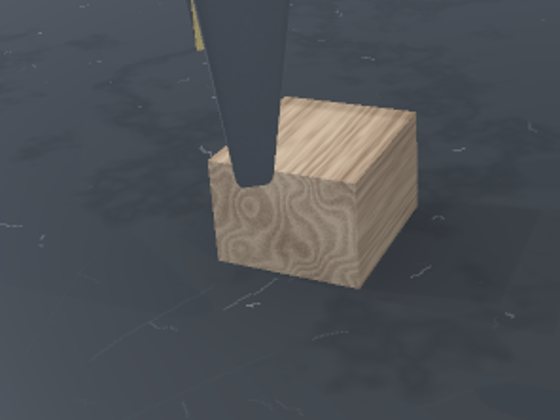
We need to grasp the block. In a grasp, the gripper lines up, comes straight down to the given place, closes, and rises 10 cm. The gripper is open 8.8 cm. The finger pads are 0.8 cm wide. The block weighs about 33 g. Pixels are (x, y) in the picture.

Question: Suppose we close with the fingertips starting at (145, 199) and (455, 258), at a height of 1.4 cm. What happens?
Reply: It's held firmly, and lifts cleanly.
